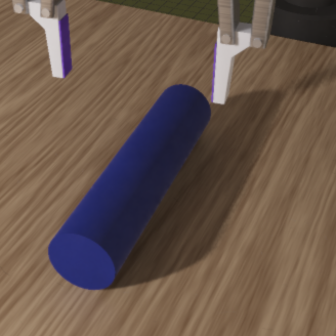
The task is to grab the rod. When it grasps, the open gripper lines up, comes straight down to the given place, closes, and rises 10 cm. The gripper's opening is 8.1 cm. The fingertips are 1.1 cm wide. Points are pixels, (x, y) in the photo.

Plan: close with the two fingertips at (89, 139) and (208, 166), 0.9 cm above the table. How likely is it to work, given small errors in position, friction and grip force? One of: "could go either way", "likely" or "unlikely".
likely
